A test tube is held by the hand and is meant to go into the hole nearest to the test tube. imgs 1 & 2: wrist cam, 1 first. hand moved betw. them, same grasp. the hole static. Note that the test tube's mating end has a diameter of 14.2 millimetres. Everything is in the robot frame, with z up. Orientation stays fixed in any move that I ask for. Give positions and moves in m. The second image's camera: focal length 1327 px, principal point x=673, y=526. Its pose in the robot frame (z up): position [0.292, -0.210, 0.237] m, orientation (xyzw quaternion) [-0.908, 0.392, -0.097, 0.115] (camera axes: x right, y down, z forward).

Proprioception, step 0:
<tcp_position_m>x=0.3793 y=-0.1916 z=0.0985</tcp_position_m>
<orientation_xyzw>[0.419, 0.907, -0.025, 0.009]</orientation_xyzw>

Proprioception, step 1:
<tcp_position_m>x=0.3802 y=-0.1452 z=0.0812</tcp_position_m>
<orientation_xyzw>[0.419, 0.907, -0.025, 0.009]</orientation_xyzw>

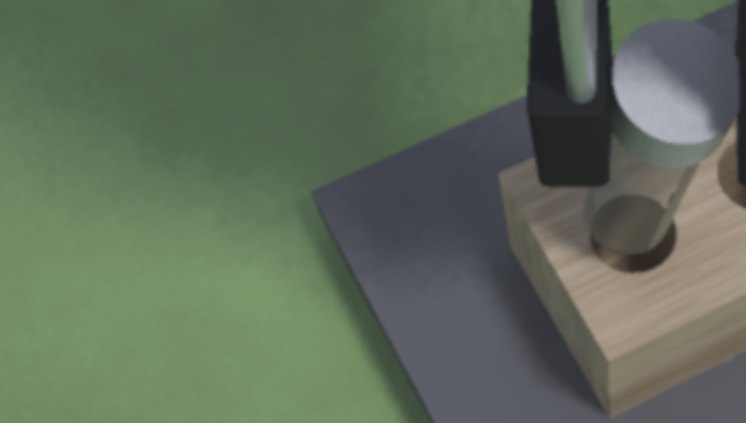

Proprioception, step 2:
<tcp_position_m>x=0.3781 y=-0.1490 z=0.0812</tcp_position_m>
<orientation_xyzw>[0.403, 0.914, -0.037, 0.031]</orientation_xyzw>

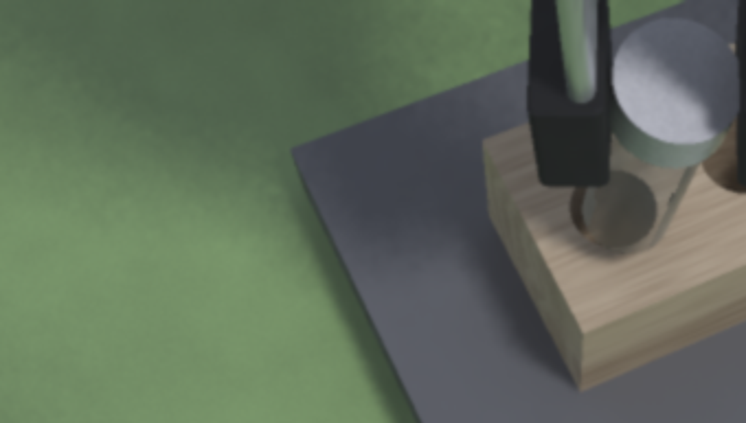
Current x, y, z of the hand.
x=0.3781 y=-0.1490 z=0.0812
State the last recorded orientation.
[0.403, 0.914, -0.037, 0.031]
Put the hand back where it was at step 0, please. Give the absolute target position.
x=0.3793 y=-0.1916 z=0.0985
